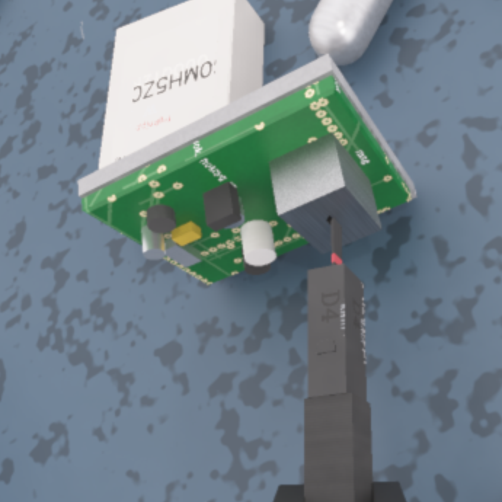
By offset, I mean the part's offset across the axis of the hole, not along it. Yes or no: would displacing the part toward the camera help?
No

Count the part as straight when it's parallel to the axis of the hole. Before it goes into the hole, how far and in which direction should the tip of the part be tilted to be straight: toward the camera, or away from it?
4° away from the camera

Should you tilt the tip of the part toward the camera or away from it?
away

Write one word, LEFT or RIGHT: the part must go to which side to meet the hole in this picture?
LEFT

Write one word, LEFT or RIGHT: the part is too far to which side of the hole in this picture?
RIGHT

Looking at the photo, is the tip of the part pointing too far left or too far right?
It's pointing too far right.

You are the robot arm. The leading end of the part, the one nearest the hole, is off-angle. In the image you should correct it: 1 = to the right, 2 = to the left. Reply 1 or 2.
2
